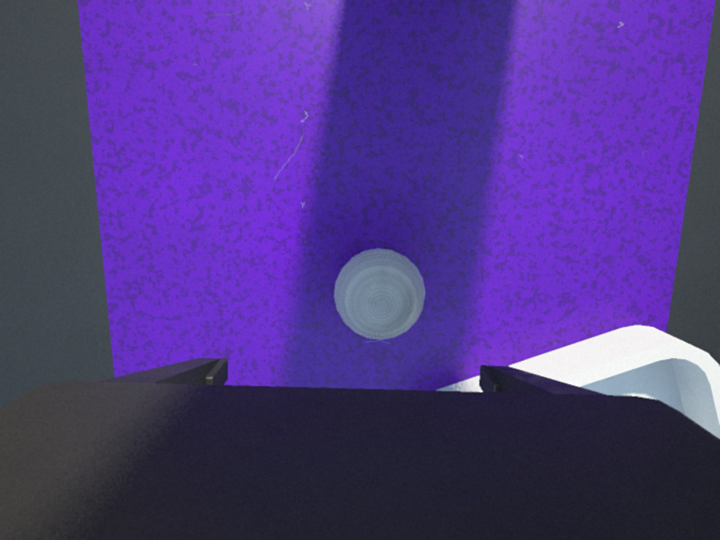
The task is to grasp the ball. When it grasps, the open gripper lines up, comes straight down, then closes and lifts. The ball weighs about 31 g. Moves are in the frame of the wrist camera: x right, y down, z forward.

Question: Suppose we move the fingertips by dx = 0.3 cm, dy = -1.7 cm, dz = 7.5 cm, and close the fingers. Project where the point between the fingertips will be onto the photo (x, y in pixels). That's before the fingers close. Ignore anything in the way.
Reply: (361, 305)

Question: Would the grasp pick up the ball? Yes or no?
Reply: Yes
